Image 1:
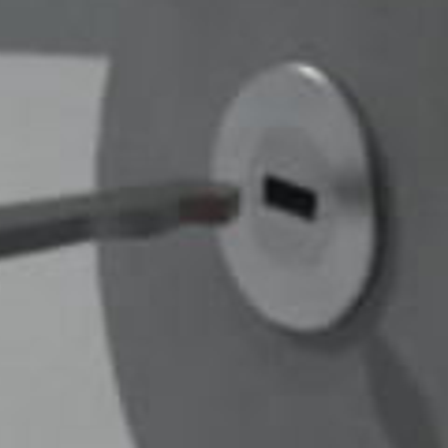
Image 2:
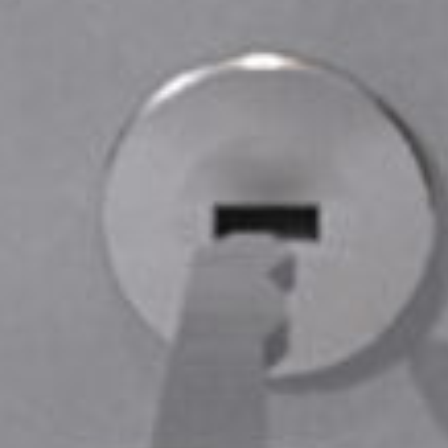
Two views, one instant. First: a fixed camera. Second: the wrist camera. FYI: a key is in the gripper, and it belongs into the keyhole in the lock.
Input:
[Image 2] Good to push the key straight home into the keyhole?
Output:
No. Swing the key's back end 3° to the near side, pivoting on its tip. Move the key 0.6 mm right. Then slide it straight in.
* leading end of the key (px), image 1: (233, 198)
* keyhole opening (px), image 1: (290, 197)
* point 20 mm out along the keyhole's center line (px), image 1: (114, 215)
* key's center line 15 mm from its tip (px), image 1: (99, 218)
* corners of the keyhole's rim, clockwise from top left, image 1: (264, 172), (318, 191), (315, 223), (262, 203)
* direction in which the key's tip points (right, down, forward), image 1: [0.83, -0.10, 0.54]
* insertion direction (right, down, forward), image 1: [0.83, -0.06, 0.56]
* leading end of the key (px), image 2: (252, 251)
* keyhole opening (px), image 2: (265, 221)
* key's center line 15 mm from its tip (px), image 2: (235, 350)
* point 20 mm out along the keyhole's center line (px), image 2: (246, 336)
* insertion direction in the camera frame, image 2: [0.06, -0.16, 0.99]
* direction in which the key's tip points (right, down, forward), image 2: [0.06, -0.20, 0.98]
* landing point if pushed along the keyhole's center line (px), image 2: (258, 218)
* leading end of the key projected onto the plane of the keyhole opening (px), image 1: (286, 193)
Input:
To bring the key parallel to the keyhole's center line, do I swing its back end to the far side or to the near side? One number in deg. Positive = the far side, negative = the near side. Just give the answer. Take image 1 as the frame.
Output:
-1
